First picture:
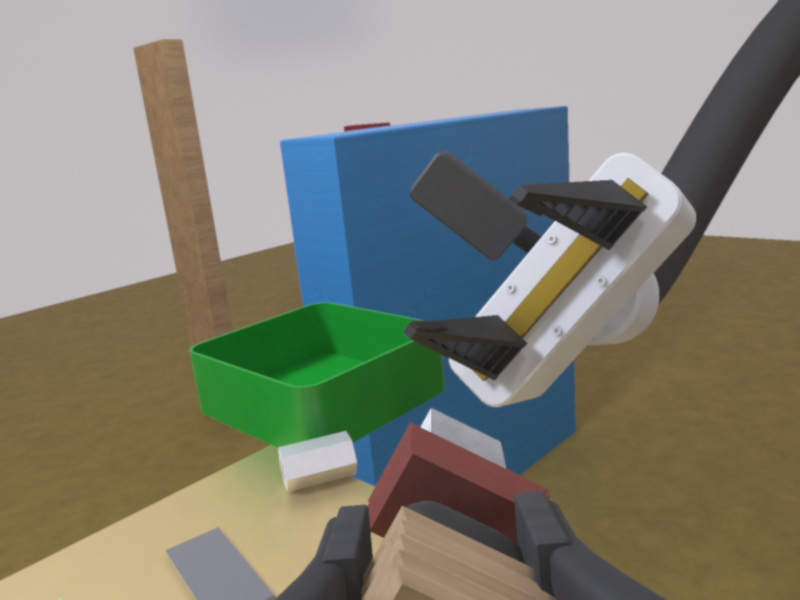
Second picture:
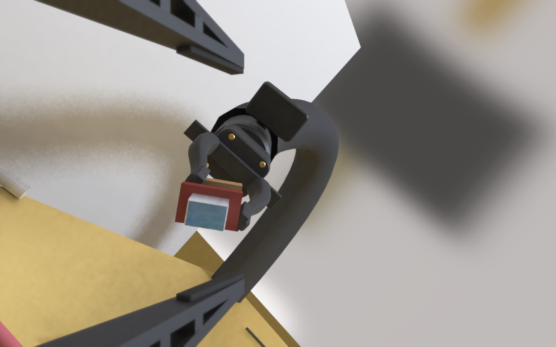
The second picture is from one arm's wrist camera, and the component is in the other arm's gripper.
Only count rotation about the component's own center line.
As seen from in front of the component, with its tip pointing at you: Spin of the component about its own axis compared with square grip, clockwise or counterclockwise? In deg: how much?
32° counterclockwise
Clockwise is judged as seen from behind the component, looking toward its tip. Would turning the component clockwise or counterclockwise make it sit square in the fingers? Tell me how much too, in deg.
32° counterclockwise
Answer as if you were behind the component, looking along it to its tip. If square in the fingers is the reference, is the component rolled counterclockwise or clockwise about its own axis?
Clockwise
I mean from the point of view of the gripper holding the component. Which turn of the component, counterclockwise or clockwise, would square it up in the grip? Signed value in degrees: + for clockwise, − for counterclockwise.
-32
